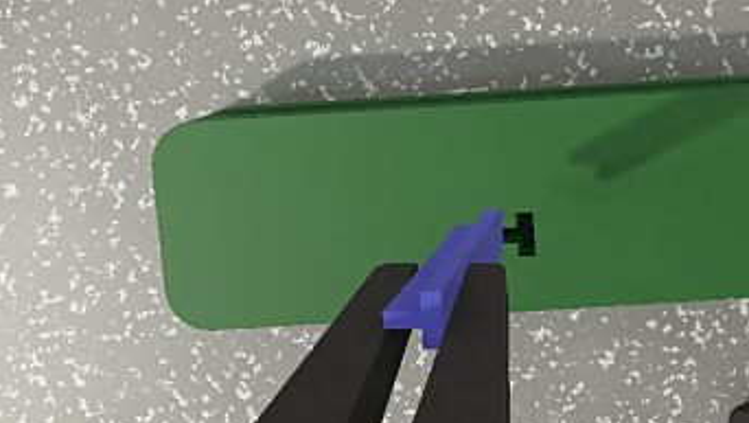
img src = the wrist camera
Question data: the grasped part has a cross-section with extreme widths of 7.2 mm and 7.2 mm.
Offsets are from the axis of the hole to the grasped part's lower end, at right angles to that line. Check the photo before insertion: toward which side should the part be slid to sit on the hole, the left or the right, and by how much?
The right, 2.3 mm
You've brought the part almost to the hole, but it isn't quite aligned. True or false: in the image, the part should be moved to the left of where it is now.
False
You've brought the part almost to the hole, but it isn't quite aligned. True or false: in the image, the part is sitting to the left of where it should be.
True
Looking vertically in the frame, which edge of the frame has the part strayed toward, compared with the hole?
The top edge
